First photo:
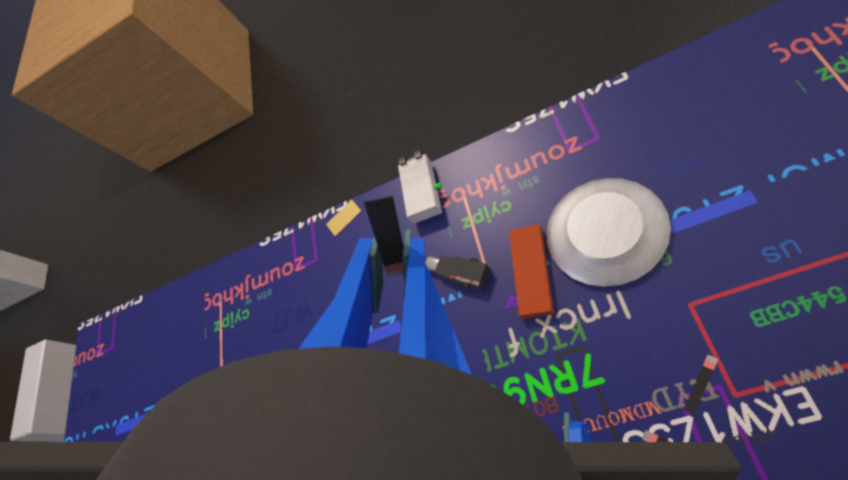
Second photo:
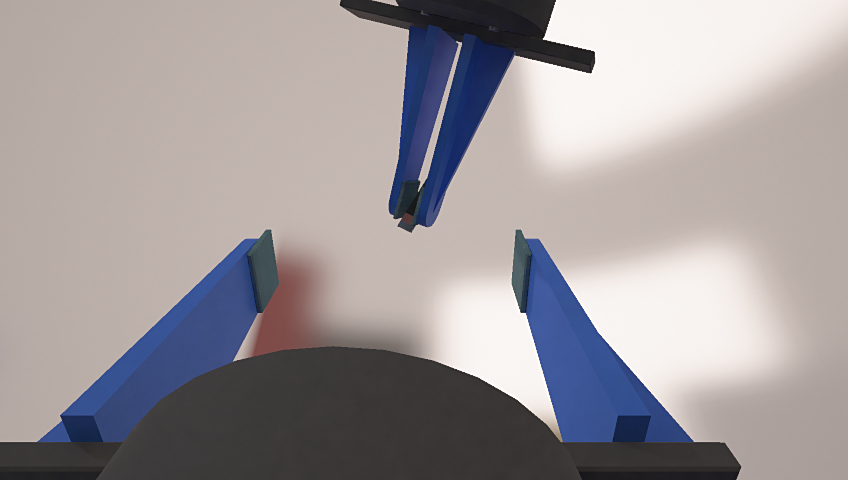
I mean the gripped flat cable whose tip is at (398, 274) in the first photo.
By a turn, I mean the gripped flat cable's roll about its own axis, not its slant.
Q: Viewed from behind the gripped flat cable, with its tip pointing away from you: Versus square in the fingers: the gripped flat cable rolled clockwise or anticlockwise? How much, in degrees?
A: anticlockwise, 12.4 deg
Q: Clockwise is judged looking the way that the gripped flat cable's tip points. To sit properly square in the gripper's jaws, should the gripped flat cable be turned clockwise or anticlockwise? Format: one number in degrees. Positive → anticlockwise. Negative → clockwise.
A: -12.4
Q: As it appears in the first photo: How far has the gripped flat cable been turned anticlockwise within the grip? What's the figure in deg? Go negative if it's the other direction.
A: 12.4
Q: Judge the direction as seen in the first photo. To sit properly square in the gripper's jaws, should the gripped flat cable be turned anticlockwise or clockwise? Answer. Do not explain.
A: clockwise
